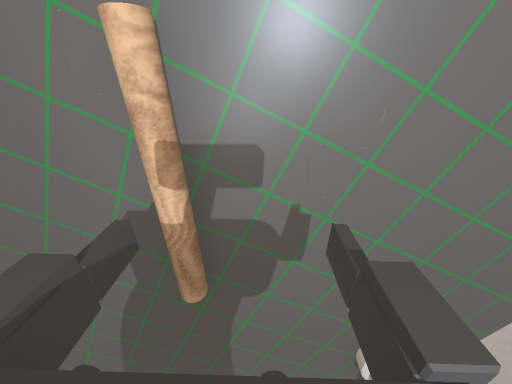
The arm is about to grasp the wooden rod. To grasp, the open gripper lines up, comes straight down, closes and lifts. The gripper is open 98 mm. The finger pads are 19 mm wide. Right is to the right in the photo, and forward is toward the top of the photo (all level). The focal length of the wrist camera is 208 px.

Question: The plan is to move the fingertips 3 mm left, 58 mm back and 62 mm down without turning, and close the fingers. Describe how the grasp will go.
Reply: A finger hits the wooden rod on the way in.

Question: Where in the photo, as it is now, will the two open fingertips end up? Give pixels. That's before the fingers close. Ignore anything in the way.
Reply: (186, 242) and (295, 244)
